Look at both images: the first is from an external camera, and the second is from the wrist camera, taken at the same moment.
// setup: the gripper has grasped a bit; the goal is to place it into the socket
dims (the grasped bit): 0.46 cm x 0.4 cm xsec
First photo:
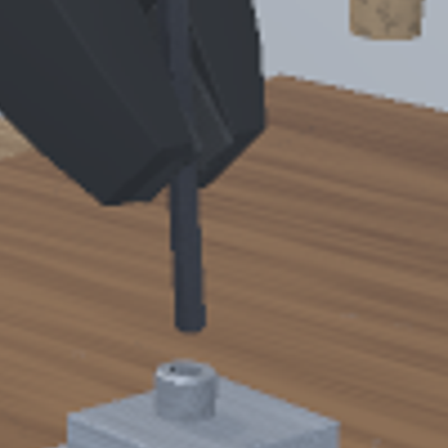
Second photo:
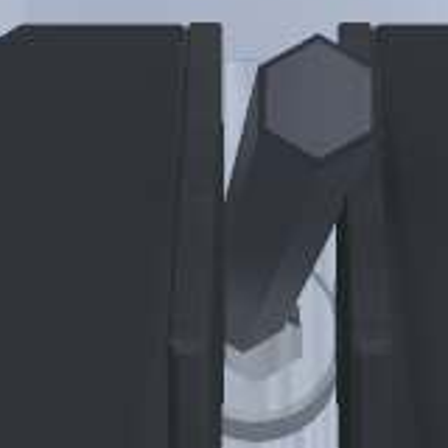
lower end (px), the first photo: [191, 330]
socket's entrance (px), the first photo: [186, 370]
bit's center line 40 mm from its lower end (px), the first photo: [175, 66]
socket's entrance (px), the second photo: [255, 332]
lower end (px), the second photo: [243, 307]
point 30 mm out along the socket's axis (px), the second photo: [250, 184]
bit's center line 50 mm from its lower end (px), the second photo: [316, 106]
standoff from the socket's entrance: 6.1 mm
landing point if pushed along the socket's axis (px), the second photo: [244, 333]
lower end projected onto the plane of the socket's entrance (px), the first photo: [189, 369]
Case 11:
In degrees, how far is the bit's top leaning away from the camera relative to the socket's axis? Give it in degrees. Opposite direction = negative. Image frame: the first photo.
1
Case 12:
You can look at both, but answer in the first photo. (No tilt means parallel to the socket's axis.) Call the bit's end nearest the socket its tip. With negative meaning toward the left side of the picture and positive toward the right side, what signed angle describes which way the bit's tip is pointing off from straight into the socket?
+6°
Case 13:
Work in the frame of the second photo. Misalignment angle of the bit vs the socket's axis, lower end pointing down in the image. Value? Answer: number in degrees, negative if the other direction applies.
-5
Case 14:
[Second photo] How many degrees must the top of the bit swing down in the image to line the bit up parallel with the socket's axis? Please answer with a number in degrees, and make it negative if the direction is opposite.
-5
